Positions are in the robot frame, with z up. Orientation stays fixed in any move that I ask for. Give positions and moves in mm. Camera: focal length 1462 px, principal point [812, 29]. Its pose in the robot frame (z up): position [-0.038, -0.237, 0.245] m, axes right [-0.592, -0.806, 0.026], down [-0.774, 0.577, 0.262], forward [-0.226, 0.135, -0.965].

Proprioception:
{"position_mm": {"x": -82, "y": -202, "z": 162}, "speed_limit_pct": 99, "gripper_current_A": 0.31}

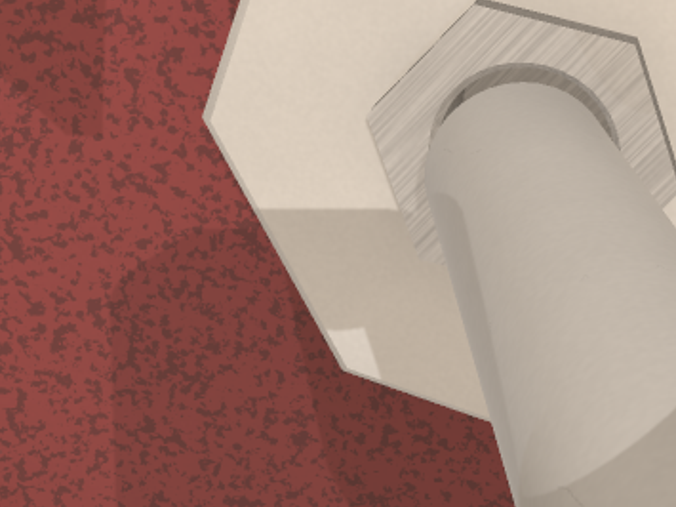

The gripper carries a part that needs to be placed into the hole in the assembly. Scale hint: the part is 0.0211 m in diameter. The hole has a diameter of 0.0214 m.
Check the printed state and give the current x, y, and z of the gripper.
{"x": -82, "y": -202, "z": 162}
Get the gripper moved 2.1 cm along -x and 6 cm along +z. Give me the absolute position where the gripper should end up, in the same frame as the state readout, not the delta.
{"x": -103, "y": -202, "z": 222}
